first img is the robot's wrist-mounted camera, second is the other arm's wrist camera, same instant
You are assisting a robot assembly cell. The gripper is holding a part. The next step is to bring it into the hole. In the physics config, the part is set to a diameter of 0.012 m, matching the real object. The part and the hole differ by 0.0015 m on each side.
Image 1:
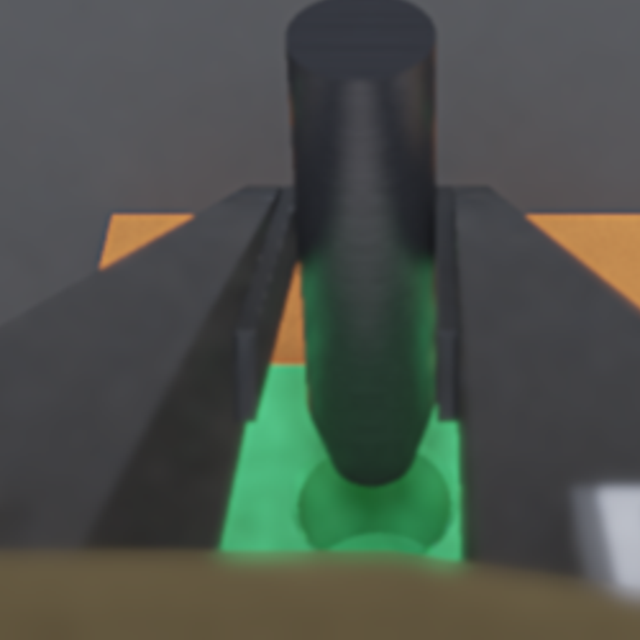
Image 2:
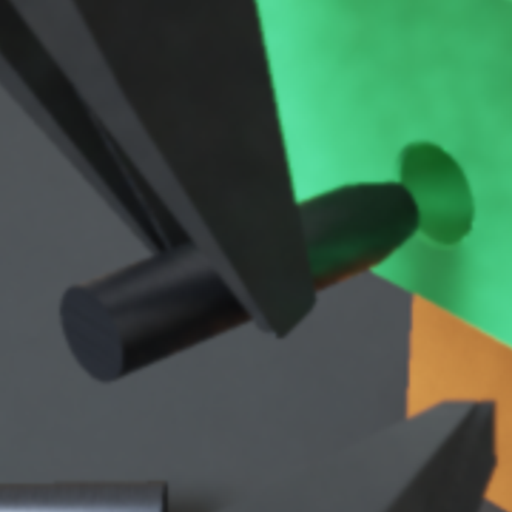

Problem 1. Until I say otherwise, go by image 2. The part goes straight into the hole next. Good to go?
Yes. It's lined up and straight, so push it straight in.
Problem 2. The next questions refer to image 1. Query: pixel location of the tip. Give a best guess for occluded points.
(372, 452)
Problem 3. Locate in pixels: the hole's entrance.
(374, 498)
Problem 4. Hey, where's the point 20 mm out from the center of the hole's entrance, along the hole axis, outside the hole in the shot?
(370, 351)
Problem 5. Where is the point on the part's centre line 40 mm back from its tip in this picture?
(363, 120)
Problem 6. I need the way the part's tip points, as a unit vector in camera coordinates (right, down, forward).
[0.00, 0.84, 0.54]
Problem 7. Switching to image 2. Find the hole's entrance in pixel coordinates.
(432, 195)
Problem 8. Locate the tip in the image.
(398, 209)
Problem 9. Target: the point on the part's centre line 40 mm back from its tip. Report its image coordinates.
(154, 308)
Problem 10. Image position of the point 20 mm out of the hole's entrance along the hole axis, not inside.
(324, 239)
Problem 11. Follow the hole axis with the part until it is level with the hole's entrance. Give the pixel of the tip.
(432, 195)
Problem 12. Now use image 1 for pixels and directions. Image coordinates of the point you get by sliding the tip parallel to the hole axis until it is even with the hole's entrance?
(374, 498)
